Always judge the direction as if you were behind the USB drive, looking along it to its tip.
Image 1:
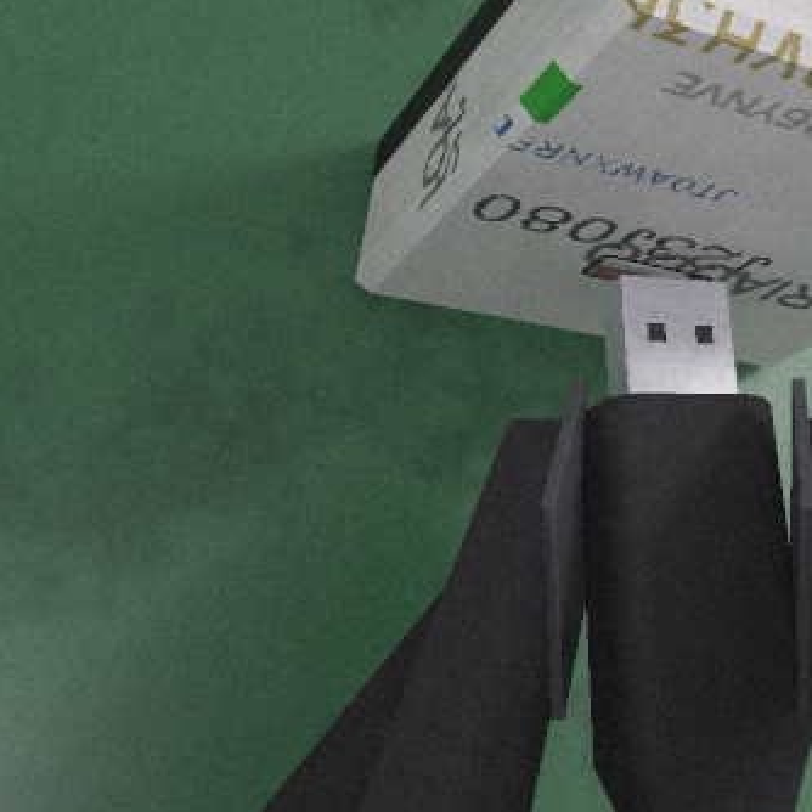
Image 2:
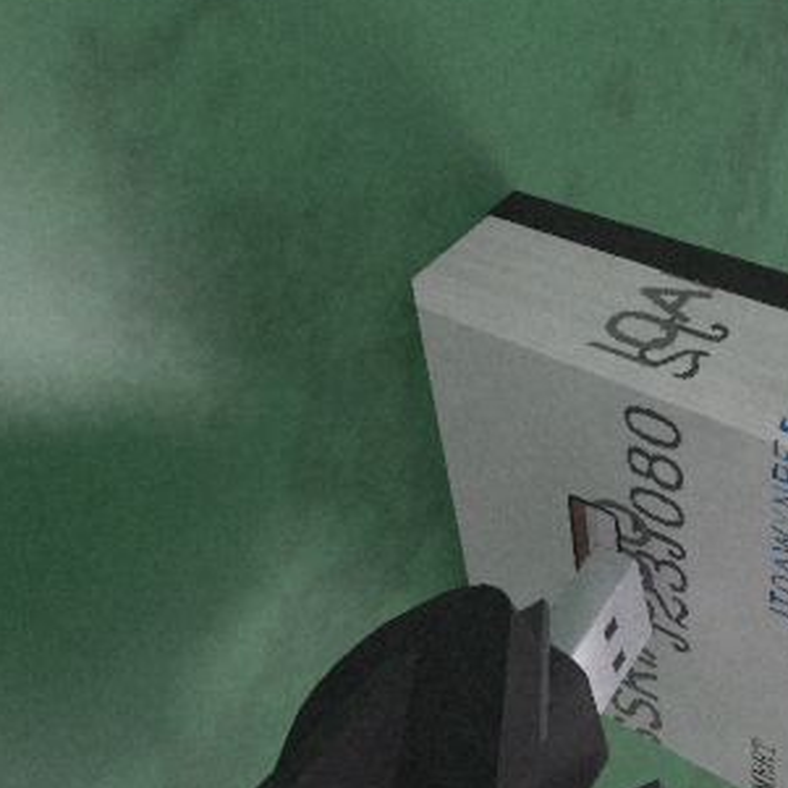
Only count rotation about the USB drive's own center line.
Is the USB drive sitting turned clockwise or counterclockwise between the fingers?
clockwise
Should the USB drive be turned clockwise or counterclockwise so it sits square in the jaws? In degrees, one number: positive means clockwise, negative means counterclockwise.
-32
